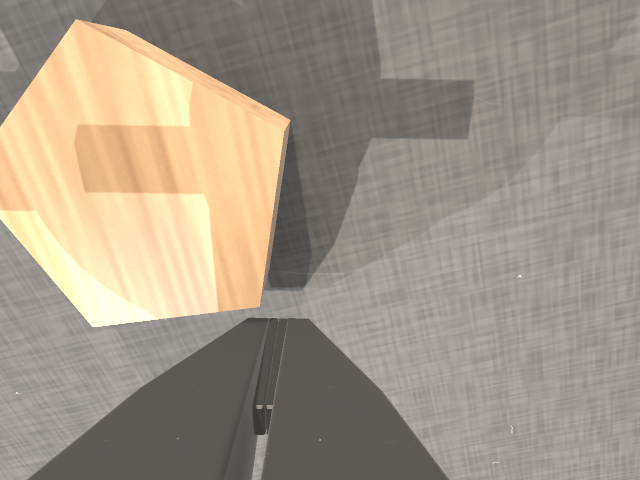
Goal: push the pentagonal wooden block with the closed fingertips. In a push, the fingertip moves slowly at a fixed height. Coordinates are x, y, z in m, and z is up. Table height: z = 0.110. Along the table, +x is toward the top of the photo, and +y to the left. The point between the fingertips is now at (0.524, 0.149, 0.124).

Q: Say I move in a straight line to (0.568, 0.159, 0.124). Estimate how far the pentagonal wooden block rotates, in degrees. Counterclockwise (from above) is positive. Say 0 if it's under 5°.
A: 29
